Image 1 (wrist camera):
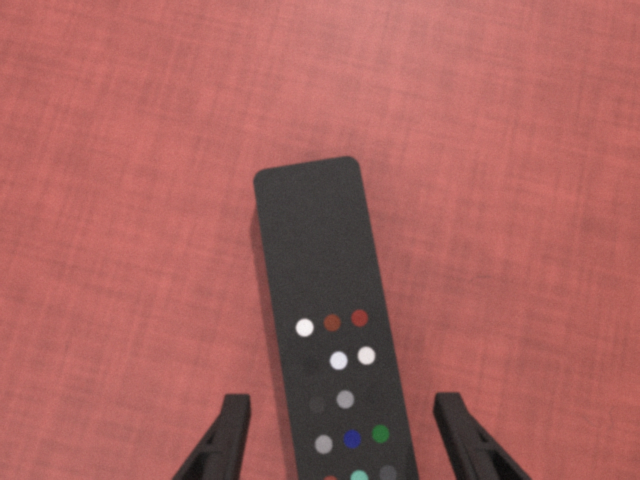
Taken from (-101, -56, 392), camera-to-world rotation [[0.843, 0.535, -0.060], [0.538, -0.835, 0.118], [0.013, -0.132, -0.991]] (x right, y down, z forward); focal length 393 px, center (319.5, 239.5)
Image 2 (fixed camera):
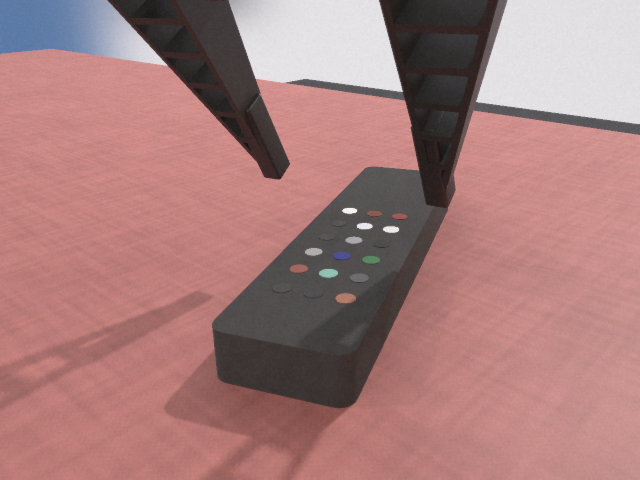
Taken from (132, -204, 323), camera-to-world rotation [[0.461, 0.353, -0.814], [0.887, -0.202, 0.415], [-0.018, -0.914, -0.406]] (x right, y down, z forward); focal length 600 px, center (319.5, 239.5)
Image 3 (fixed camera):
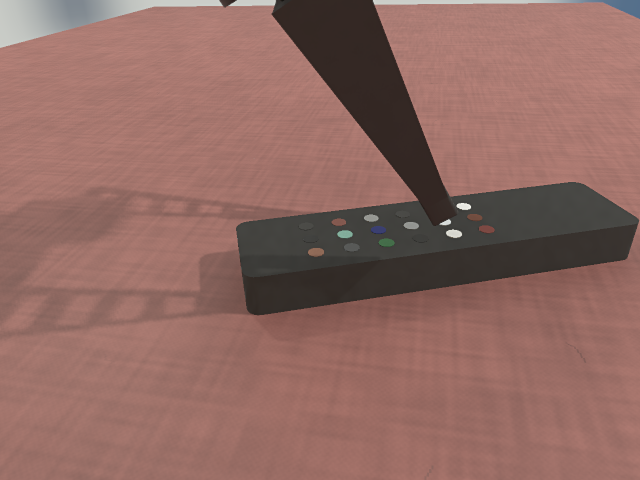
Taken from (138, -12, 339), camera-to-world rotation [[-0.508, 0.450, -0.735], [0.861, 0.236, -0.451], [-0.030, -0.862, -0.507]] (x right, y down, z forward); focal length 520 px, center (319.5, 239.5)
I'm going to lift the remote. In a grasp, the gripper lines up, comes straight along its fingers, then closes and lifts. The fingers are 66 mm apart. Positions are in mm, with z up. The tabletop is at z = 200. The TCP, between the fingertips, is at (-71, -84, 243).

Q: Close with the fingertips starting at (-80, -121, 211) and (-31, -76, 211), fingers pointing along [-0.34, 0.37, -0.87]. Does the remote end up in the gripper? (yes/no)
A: yes
